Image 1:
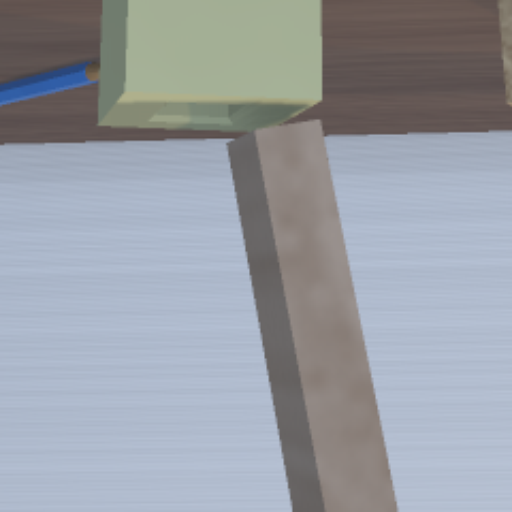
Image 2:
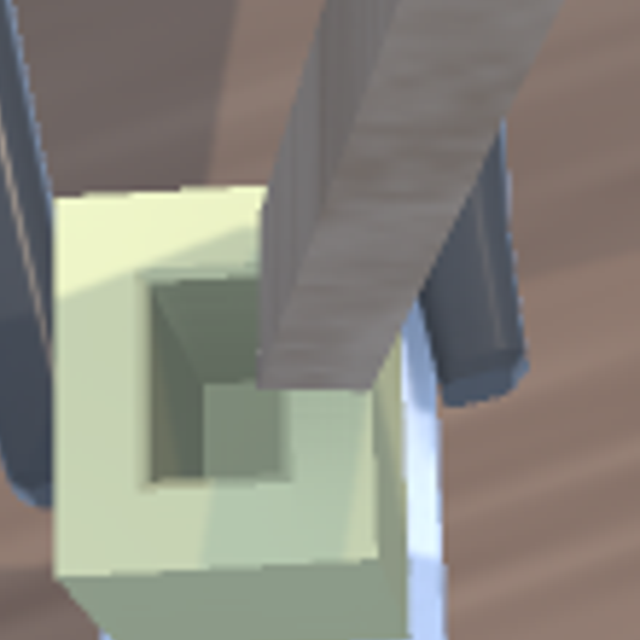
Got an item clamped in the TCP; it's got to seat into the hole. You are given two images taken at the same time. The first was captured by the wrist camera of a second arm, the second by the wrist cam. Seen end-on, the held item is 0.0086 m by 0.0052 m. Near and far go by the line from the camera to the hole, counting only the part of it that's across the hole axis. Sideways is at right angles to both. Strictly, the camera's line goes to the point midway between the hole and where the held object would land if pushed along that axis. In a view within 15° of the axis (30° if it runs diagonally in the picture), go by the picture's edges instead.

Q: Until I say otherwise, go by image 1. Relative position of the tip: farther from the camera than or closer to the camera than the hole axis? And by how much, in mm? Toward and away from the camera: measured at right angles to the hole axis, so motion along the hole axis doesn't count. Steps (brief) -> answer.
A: Image 1: tip at (271, 131), hole at (202, 113)
Image 2: tip at (314, 299), hole at (213, 374)
Let g be the gap along the axis, d the offset away from image 1's camera, and s the offset to the right in image 1
s ≈ 5.5 mm
In image 1 it looks 1.3 mm out along the axis: 0.99 g + 0.15 d = 1.3
In image 2 it looks 0.9 mm out along the axis: 0.27 g - 0.94 d - 0.22 s = 0.9
Solving: g = 1.6 mm, d = -1.8 mm
Final answer: closer, 1.8 mm

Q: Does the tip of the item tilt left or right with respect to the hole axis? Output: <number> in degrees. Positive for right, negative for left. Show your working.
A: Tip at (271, 131)
20 mm back along its center line: (322, 401)
If it were straight, that would be at (272, 407)
The difference has a component of 51.2 px right
At about 13.62 px/mm, that's 51.2 / 13.62 = 3.8 mm
Its back end leans asin(3.8 / 20) = 11° that way, so its tip points left
Final answer: -11

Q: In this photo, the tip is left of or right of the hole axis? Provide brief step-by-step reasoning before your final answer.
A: Tip at (271, 131), hole at (202, 113)
Gap along the axis ≈ 1.6 mm
Pushed straight in, it lands at (271, 111)
Its miss has a component of 69.4 px right
Scale that way ≈ 12.68 px/mm
Offset = 69.4 / 12.68 = 5.5 mm
Final answer: right

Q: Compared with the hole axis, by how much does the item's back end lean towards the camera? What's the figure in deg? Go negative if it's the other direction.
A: -3

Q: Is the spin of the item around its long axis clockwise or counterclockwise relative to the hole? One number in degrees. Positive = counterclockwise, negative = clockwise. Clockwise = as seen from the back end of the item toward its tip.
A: -2

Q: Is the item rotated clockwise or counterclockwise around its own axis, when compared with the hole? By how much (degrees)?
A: clockwise, 2 degrees

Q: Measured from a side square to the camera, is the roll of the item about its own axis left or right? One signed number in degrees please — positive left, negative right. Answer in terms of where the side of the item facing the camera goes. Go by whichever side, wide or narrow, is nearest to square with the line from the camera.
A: -17
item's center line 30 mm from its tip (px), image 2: (391, 103)
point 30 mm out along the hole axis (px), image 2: (117, 189)
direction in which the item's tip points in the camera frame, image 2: [-0.16, 0.36, 0.92]
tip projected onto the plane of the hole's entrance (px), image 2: (318, 308)

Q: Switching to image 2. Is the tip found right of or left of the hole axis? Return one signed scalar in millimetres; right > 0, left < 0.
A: 5.7
